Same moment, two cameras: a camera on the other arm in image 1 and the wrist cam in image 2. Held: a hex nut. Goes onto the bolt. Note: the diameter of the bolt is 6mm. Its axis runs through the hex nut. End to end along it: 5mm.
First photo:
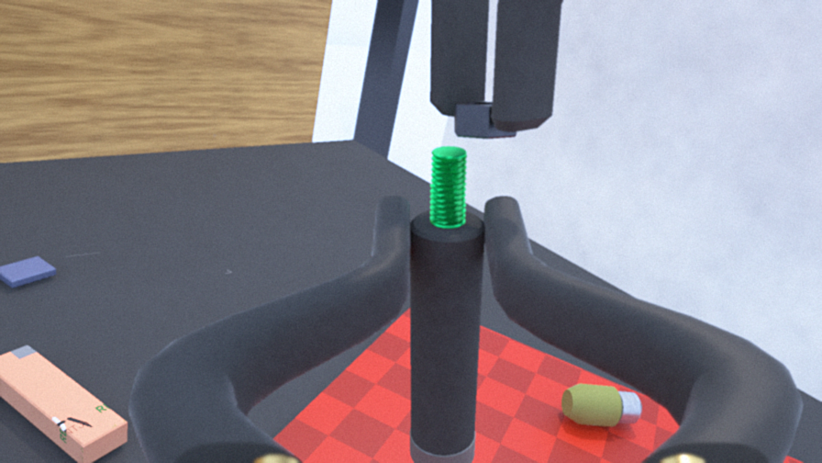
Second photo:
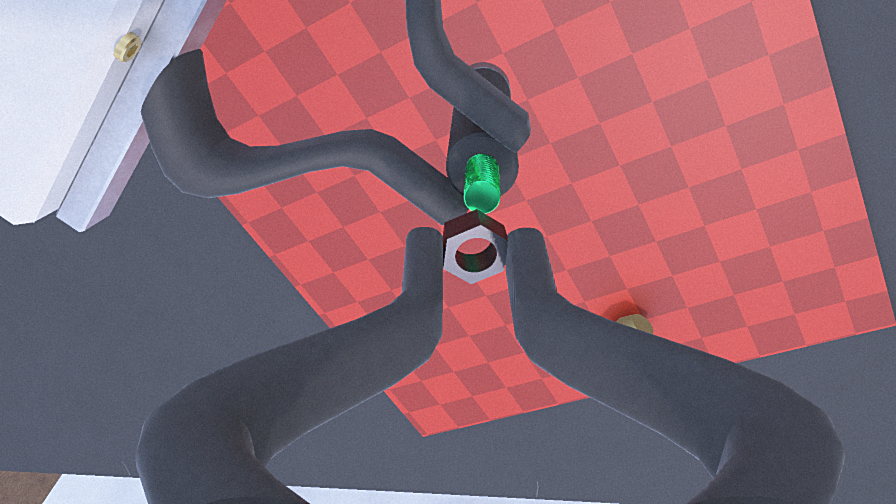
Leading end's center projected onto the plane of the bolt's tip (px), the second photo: [472, 232]
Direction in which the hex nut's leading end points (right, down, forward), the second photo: [-0.10, -0.56, 0.82]
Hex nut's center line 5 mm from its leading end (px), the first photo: [485, 104]
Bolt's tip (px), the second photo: [482, 197]
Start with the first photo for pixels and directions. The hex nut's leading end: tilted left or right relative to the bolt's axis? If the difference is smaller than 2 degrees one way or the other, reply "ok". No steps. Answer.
ok
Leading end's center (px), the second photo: [472, 237]
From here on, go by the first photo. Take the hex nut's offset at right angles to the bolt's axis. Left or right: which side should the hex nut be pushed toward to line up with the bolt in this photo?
left
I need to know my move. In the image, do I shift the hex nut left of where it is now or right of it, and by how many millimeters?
Left of it, 5.6 mm
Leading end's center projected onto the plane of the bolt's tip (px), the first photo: [483, 146]
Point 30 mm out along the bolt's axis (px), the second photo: [481, 299]
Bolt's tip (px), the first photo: [449, 151]
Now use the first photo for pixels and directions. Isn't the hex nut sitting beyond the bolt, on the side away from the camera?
Yes
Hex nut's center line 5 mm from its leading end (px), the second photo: [475, 255]
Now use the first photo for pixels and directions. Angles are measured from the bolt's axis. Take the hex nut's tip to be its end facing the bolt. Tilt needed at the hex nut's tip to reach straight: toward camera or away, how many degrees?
Away, 10°
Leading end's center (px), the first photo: [484, 135]
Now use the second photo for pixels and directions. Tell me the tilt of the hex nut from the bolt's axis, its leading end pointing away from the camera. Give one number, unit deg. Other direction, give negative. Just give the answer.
-6
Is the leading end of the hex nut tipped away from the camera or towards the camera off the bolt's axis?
Towards
